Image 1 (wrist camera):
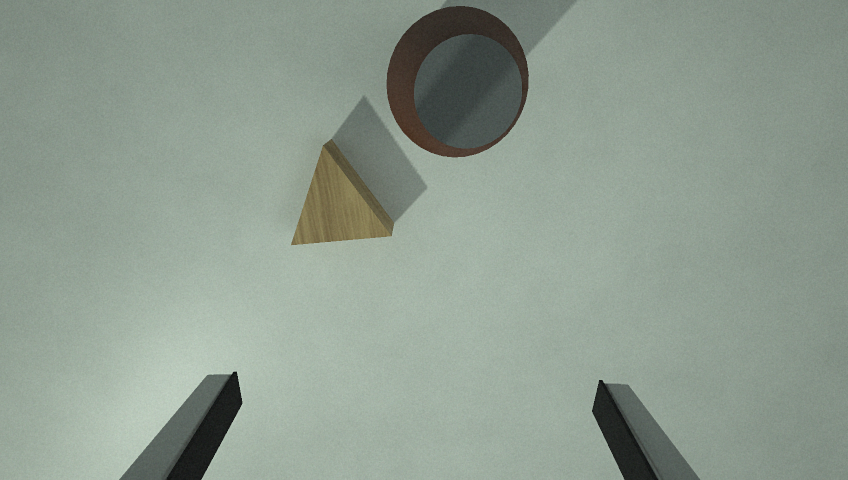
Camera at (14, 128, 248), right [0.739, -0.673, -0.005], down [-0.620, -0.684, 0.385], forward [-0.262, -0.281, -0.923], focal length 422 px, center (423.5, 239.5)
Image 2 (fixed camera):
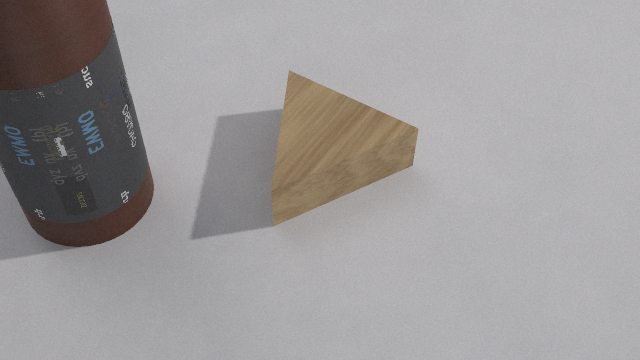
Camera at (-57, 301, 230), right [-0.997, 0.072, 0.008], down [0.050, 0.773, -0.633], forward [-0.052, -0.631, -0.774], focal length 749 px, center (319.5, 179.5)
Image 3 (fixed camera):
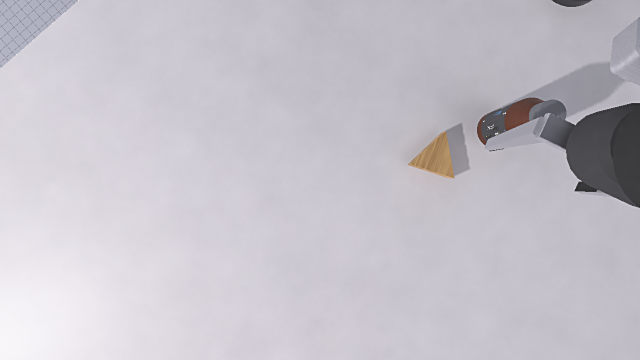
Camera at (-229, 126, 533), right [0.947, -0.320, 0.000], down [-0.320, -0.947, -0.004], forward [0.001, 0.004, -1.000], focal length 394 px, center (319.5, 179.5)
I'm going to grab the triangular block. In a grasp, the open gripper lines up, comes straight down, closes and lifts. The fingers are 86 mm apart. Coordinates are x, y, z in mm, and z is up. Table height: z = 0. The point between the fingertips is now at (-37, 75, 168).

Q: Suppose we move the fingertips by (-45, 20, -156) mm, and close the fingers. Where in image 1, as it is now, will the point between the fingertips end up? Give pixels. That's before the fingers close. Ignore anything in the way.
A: (344, 225)

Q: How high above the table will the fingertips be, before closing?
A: 12 mm

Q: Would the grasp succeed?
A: Yes.

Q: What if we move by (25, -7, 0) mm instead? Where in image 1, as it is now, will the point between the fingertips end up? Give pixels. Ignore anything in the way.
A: (518, 351)

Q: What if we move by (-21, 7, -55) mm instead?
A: (365, 304)
